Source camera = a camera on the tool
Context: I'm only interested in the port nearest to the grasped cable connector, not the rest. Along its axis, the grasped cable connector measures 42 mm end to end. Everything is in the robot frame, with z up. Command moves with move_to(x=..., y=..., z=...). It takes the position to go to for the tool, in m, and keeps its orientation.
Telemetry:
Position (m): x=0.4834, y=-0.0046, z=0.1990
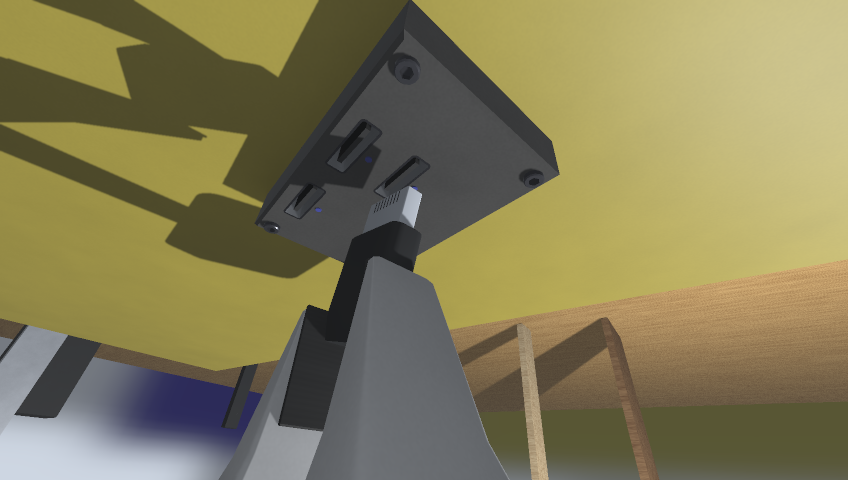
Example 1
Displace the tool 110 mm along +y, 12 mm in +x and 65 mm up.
move_to(x=0.4954, y=0.1054, z=0.2640)

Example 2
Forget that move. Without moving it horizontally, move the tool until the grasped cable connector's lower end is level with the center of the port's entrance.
move_to(x=0.4834, y=-0.0046, z=0.1896)
